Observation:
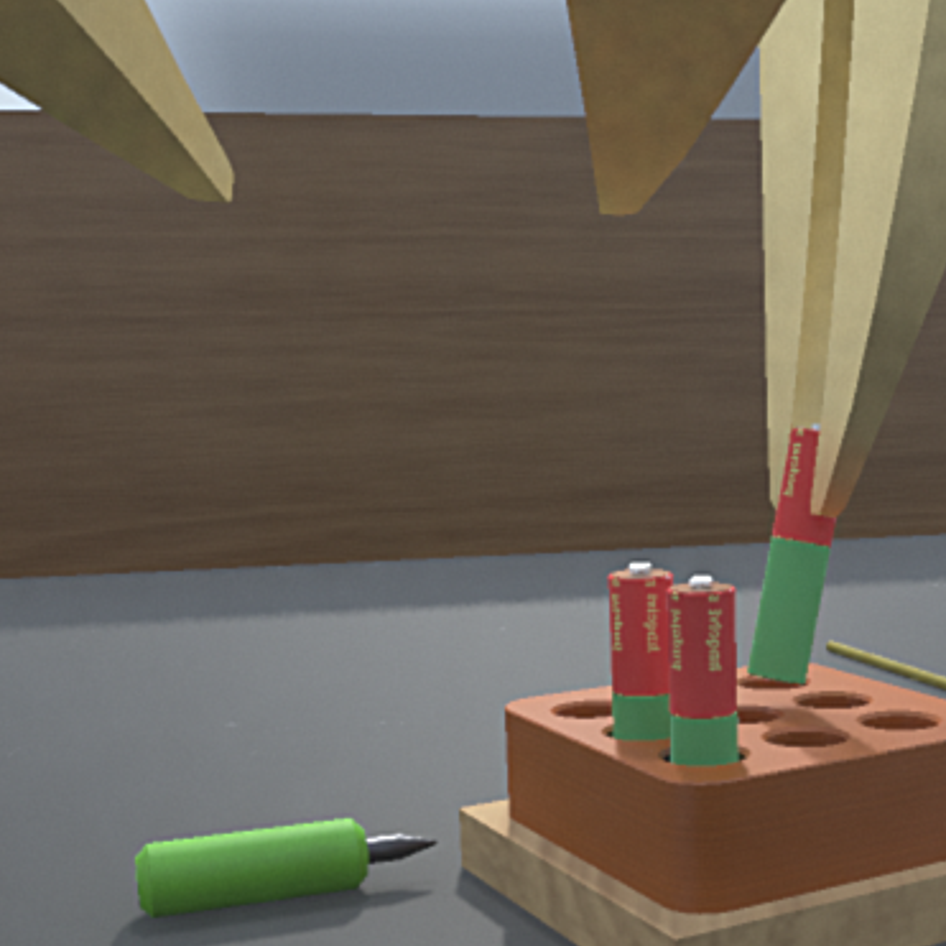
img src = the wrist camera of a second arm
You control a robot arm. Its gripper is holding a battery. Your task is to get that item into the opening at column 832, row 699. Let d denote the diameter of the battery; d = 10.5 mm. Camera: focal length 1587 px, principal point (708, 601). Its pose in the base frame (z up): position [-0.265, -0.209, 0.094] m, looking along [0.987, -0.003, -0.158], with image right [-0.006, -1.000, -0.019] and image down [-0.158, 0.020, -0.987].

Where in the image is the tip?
(775, 679)
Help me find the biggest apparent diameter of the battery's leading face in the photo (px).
57 px
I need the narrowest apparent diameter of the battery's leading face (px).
3 px
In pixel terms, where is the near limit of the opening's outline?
(833, 708)
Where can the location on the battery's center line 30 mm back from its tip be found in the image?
(806, 511)
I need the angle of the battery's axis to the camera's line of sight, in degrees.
86.6°
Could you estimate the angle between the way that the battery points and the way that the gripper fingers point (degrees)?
0.0°
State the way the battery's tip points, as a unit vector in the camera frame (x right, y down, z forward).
[-0.18, 0.98, 0.02]
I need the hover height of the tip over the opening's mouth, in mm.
4.8 mm
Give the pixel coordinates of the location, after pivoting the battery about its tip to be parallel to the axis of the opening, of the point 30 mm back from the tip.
(773, 509)
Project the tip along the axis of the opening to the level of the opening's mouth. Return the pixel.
(776, 706)
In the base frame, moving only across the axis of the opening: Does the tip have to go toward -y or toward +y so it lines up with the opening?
-y
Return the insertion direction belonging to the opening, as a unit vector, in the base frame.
[0.00, 0.00, -1.00]
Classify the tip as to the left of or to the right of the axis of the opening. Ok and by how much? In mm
left, 9.9 mm
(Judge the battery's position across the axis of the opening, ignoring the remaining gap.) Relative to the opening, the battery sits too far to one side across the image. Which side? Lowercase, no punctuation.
left
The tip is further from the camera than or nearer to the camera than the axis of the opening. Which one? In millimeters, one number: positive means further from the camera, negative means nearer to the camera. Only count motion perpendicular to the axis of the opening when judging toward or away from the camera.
-4.7
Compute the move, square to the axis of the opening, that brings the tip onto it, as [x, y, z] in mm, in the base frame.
[4.1, -10.2, 0.0]
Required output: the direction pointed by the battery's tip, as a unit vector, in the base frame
[-0.14, 0.20, -0.97]
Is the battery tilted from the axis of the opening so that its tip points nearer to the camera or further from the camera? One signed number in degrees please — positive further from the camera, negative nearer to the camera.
-8.7
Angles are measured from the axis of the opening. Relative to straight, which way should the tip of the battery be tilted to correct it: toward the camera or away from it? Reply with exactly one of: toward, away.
away
